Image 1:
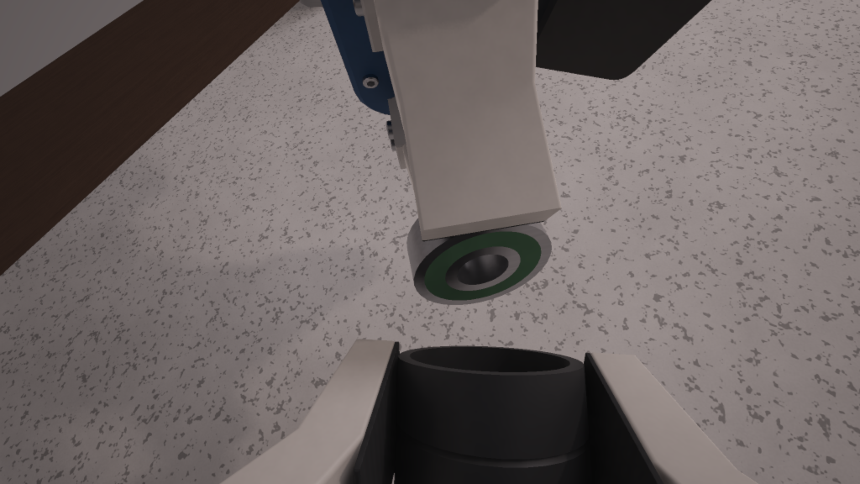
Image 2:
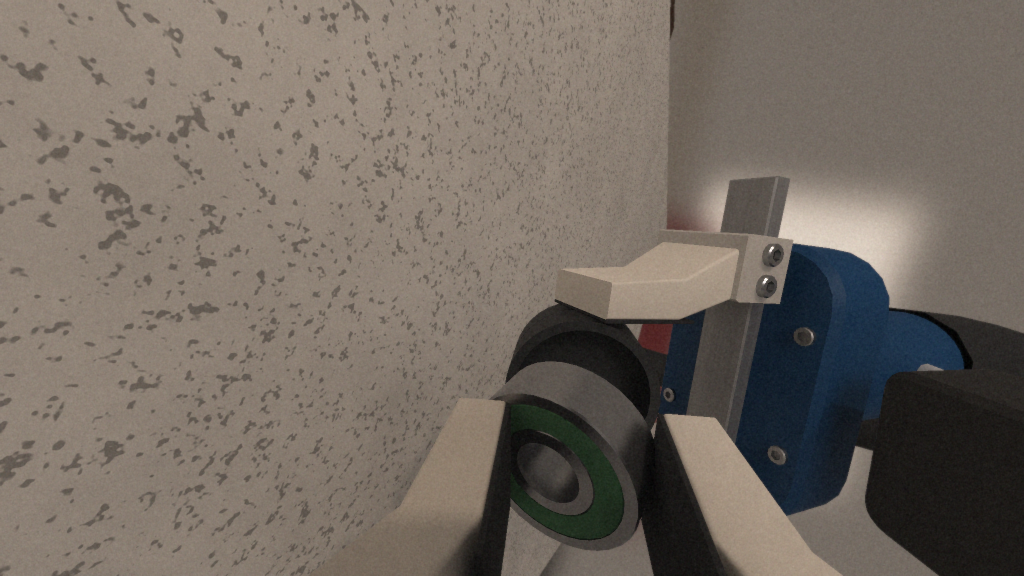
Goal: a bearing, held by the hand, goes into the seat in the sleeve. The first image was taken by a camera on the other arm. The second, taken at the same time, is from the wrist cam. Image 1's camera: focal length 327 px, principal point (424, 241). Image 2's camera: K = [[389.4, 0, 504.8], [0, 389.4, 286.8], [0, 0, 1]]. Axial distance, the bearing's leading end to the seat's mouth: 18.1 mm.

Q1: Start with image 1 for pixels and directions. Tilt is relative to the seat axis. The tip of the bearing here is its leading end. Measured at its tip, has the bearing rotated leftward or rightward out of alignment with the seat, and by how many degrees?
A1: Rightward, 16°
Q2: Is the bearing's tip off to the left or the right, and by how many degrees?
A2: The right, 16°
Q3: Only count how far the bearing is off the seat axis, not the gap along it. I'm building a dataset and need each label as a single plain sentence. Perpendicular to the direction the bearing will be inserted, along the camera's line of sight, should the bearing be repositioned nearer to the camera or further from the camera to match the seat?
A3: It should be repositioned nearer to the camera.
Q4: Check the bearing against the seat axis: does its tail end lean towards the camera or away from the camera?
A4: away
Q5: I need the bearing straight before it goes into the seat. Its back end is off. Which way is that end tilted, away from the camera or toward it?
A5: Away from the camera.
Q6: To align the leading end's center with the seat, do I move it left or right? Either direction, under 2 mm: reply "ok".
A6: ok
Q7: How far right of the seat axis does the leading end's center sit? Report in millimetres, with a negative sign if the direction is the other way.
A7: -0.5
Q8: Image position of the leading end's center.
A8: (482, 270)
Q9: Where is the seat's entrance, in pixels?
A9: (486, 356)
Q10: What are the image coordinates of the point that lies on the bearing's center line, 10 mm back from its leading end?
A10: (470, 236)
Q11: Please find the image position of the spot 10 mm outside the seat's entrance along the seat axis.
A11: (485, 307)
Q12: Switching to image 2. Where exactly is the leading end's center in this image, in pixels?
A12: (572, 435)
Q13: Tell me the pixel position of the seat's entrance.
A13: (580, 395)
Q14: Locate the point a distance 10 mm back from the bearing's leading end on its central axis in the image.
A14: (548, 471)
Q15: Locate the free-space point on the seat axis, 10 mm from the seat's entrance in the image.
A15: (583, 415)
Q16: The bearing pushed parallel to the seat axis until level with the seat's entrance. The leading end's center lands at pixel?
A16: (569, 394)
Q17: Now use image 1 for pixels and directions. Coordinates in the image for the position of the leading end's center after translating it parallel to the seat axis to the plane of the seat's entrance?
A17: (484, 354)
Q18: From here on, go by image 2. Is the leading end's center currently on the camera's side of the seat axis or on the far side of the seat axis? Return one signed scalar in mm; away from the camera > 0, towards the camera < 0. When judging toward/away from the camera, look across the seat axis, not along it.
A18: -0.4
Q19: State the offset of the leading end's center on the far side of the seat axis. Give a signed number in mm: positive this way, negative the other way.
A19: -0.4
